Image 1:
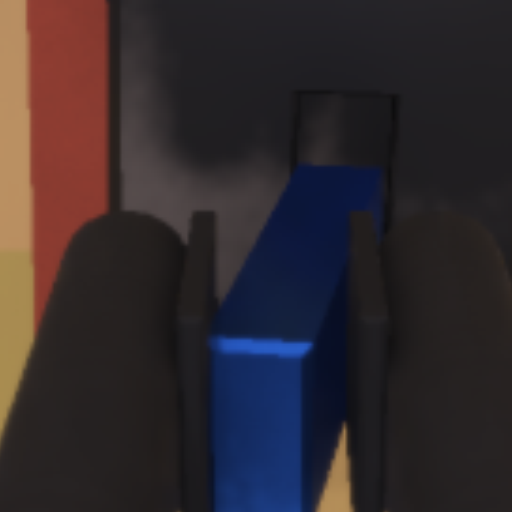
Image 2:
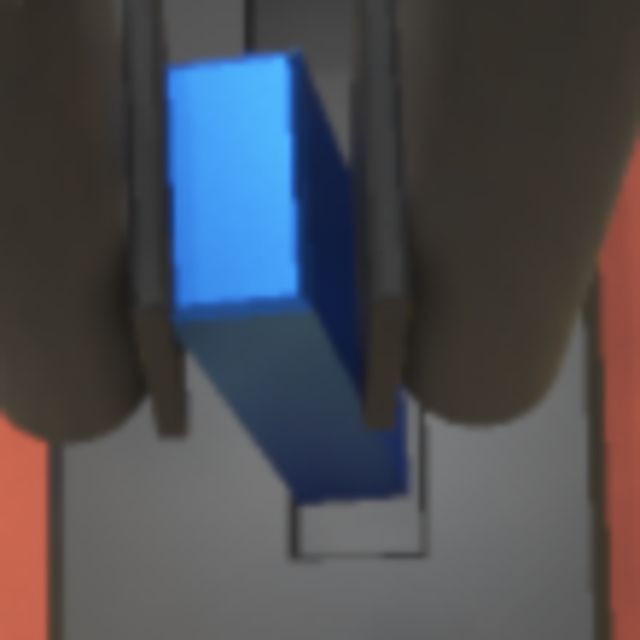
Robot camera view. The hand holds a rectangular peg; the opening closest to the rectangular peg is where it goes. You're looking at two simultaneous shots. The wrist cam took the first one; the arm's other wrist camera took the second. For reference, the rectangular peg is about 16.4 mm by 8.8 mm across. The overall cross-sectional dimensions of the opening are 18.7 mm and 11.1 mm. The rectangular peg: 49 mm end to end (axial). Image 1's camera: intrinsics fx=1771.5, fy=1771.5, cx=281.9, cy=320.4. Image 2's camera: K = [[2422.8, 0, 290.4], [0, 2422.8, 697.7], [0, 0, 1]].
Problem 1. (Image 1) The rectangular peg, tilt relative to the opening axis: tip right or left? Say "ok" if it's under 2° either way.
right
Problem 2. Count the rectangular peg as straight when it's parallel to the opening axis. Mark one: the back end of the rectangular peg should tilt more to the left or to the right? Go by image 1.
right
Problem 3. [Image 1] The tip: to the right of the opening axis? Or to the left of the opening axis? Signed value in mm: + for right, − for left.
0.0
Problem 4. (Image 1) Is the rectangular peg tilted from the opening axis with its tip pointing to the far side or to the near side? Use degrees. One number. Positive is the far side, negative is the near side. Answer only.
-1
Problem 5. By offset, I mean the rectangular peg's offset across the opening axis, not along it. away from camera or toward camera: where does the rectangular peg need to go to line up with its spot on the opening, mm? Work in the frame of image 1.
toward camera, 1.4 mm
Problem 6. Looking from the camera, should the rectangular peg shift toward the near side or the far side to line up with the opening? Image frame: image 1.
Near side
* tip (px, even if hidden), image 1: (340, 238)
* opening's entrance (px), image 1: (342, 175)
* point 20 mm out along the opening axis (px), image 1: (341, 232)
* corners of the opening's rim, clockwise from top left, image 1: (297, 94), (395, 98), (387, 254), (291, 250)
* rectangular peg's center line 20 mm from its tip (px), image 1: (311, 307)
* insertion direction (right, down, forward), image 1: [0.04, -0.37, 0.93]
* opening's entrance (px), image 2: (356, 448)
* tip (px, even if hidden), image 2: (351, 404)
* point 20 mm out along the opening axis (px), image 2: (351, 378)
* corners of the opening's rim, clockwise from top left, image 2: (291, 346), (418, 343), (422, 551), (293, 554)
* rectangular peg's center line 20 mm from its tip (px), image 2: (310, 327)
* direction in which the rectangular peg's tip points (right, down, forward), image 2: [0.17, 0.16, 0.97]
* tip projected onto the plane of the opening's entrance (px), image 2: (356, 463)
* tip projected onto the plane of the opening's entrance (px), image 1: (342, 187)
